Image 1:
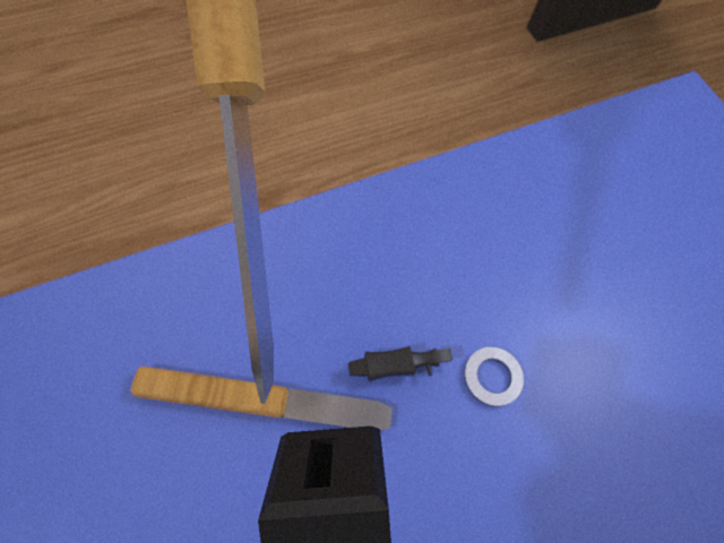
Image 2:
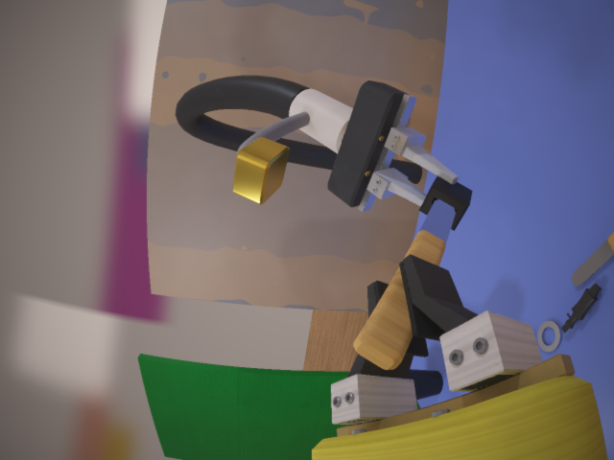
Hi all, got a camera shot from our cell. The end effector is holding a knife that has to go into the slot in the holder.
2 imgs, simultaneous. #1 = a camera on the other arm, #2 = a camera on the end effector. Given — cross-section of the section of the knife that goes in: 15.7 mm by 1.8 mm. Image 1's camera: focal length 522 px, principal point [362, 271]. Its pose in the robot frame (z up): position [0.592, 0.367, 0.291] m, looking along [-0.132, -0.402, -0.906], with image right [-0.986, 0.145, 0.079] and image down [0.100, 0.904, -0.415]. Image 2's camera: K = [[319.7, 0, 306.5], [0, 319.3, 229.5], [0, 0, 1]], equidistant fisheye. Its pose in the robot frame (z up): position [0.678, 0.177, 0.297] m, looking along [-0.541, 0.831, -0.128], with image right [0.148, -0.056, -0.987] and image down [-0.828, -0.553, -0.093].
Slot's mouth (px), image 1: [319, 460]
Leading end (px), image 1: [267, 392]
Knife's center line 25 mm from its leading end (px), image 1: [253, 271]
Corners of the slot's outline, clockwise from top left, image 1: [311, 439], [333, 437], [330, 486], [303, 488]
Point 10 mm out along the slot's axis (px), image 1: [315, 416]
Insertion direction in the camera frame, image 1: [0.08, 0.98, 0.18]
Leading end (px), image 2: [446, 203]
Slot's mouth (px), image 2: [444, 206]
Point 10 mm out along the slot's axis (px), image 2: [442, 211]
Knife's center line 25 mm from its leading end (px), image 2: [440, 218]
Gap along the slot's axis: 16.3 mm
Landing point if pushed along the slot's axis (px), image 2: [449, 196]
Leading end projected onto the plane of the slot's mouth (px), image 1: [276, 465]
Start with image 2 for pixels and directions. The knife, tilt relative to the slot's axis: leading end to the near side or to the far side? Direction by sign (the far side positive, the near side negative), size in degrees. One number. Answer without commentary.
0
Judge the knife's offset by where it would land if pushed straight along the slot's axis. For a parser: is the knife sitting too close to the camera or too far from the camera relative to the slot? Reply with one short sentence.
It is too close to the camera.
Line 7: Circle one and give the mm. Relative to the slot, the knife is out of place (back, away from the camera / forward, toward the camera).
Forward, toward the camera, 9.1 mm
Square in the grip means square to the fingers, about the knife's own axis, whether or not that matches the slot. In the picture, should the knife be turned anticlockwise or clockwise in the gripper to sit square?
clockwise
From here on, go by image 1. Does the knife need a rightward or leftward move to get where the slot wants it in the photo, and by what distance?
Rightward, 9.1 mm
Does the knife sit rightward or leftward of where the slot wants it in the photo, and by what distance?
Leftward, 9.1 mm
